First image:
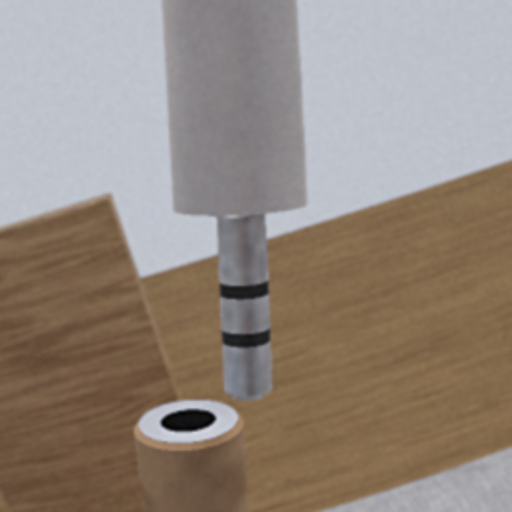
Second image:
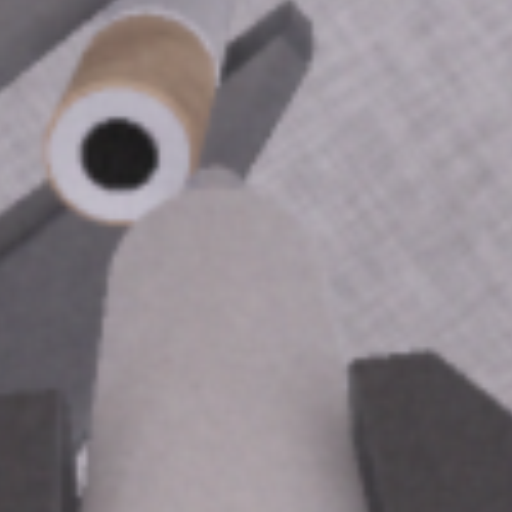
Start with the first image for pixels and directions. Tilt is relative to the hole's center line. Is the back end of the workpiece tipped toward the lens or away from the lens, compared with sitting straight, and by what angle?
Away from the lens, 3.6°
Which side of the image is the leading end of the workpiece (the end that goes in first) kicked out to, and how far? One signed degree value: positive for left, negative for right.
1.8°
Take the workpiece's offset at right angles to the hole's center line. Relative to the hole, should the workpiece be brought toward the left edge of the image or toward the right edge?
It should be brought toward the left edge.
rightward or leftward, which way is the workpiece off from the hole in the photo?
rightward
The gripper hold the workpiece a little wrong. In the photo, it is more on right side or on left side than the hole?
Right side
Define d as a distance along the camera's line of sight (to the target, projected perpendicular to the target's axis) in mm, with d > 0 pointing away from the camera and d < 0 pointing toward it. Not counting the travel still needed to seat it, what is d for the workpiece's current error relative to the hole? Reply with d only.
3
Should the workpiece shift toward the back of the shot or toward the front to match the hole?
Toward the front
